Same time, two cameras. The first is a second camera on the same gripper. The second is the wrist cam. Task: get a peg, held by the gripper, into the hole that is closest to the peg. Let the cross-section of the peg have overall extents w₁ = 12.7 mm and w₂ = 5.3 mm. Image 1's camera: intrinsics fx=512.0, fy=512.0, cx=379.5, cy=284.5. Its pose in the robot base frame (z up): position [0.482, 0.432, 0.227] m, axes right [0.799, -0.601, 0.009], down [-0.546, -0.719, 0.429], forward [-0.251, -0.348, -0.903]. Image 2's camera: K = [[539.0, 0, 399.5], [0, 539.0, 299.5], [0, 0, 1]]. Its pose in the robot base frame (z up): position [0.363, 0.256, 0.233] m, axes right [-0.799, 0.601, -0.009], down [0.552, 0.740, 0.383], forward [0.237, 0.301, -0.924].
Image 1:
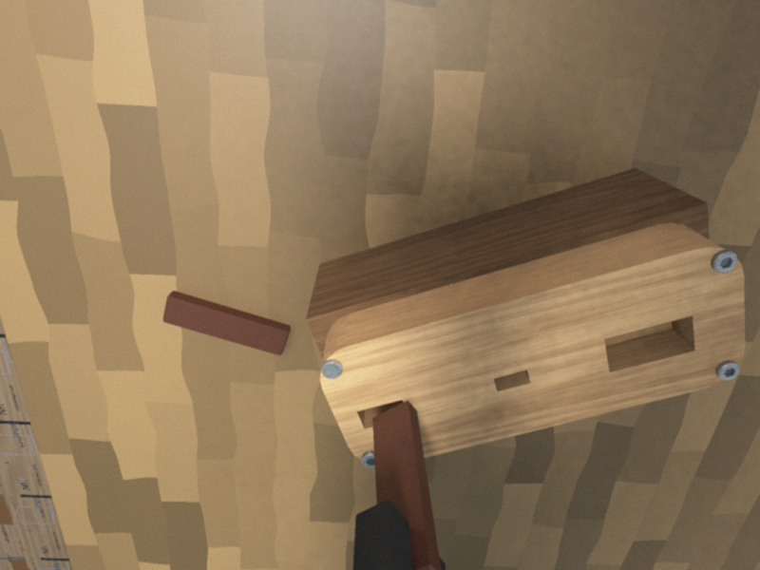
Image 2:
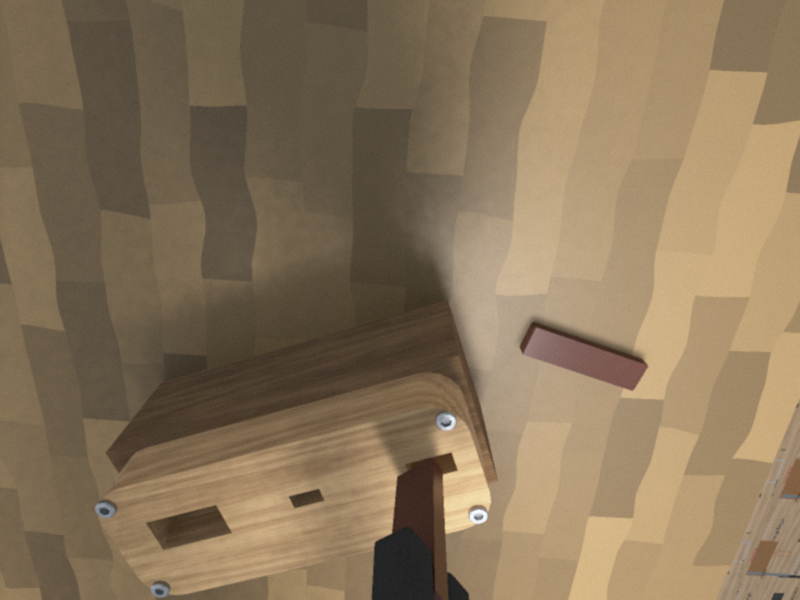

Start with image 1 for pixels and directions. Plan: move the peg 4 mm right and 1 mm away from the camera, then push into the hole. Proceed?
No. That move goes the wrong way. Swing the peg's rear end 2 degrees left and 6 degrees towards the camera, pivoting on its tip. Roll it 16 degrees clockwise, as seen from its rear end. Shift the peg 4 mm left and 1 mm away from the camera. Then slide it straight in.

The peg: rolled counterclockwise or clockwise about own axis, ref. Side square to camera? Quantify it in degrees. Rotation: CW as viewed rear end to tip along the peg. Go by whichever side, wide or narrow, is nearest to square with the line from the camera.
28 degrees counterclockwise
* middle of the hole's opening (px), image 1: (382, 414)
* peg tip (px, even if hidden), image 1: (394, 412)
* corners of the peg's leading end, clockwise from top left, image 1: (376, 416), (406, 401), (412, 408), (382, 423)
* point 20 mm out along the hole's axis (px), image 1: (384, 463)
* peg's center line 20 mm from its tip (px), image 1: (400, 466)
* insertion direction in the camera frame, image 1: [-0.01, -0.43, 0.90]
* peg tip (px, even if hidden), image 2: (419, 471)
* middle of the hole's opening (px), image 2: (431, 467)
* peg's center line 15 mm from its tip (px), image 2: (419, 503)
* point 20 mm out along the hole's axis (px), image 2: (434, 517)
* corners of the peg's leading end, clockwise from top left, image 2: (401, 475), (432, 459), (438, 468), (407, 484)
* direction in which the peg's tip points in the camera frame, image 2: [0.05, -0.28, 0.96]
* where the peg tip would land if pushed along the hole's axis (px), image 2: (419, 470)
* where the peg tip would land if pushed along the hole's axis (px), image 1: (394, 411)

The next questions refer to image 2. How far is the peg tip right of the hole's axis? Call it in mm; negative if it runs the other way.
-4

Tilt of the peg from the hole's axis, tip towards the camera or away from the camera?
away

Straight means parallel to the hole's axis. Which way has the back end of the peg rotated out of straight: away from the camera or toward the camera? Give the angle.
Toward the camera, 6°
